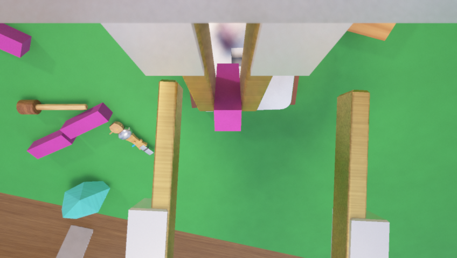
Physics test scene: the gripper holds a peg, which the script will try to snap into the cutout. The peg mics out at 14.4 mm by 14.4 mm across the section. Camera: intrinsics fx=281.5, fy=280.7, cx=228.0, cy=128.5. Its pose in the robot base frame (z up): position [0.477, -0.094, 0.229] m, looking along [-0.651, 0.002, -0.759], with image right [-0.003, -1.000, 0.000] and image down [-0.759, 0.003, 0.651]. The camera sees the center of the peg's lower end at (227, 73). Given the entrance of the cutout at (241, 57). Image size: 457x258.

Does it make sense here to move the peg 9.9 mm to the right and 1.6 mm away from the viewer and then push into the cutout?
No. Turn the peg 2.3° anticlockwise, as seen from its back end. Then make that move, and push it straight in.
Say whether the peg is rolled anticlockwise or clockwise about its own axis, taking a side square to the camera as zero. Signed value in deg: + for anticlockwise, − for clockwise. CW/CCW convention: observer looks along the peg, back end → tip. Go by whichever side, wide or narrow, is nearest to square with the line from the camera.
+0.2
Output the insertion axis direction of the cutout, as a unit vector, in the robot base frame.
[0.00, 0.00, -1.00]
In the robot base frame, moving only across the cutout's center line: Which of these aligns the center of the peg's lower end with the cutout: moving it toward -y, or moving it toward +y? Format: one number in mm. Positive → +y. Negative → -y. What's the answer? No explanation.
-10.0
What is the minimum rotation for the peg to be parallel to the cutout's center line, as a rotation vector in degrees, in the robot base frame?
[0, 0, 0]
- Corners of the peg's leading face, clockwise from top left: (216, 63), (238, 63), (238, 82), (217, 82)
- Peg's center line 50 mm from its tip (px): (227, 119)
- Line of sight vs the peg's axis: 29.4°
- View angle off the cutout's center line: 26.4°
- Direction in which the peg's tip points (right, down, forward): [0.00, -0.65, 0.76]
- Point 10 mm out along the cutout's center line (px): (241, 63)
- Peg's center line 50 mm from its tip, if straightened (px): (227, 119)
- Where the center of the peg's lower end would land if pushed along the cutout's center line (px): (227, 55)
